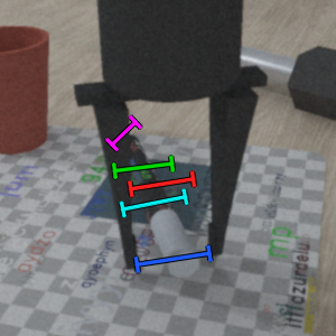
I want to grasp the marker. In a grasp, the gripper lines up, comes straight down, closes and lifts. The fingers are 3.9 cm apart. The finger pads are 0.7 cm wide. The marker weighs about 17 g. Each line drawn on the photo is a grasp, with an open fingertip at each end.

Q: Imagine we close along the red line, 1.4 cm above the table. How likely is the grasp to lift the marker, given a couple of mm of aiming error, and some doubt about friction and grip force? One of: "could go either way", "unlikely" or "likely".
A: unlikely
